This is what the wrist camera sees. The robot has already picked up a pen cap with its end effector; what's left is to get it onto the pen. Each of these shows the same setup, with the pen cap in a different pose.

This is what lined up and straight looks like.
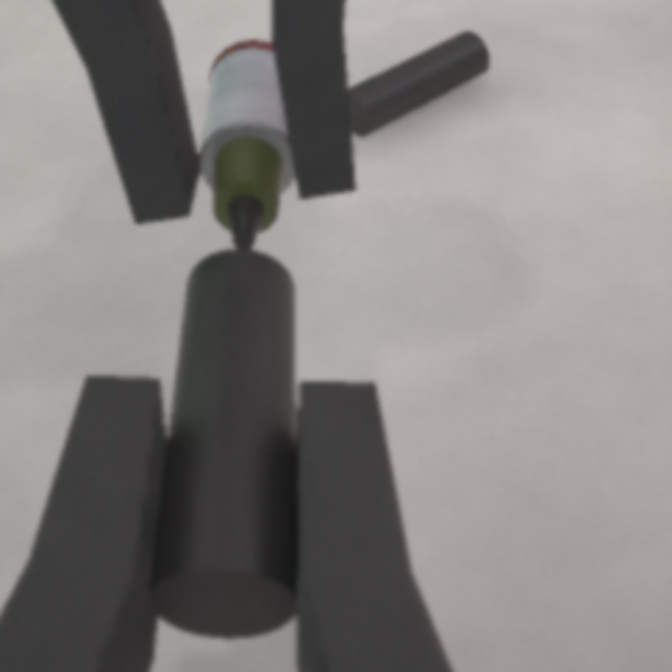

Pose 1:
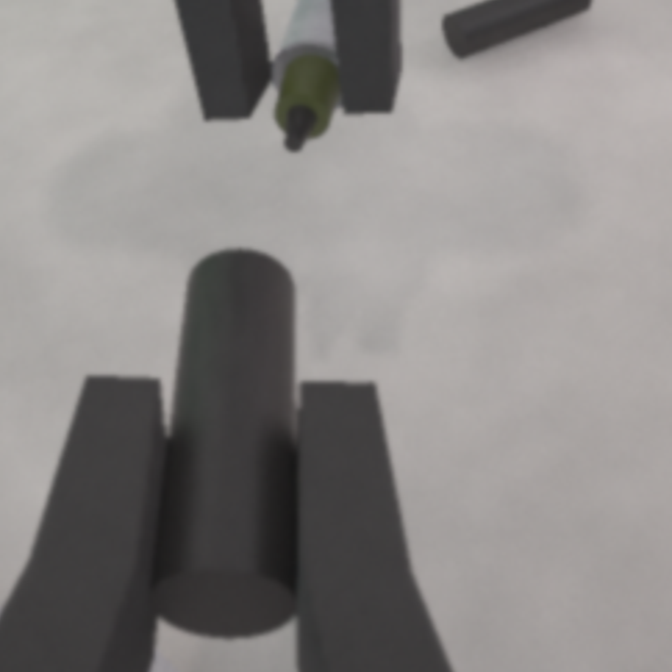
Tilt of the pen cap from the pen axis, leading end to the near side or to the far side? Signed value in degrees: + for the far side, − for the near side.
9
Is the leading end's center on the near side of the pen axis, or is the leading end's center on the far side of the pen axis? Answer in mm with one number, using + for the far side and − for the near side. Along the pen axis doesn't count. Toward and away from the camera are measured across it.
-5
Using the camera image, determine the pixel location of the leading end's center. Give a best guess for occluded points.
x=240, y=288

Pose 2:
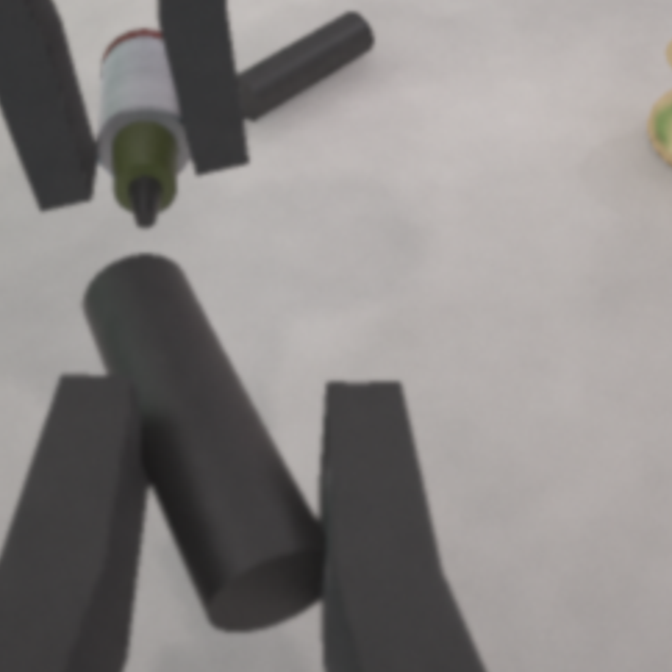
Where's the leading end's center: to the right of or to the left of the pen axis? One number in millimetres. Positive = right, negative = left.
-2
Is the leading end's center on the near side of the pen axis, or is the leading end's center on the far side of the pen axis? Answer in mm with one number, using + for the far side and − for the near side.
0
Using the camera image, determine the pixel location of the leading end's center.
x=135, y=295
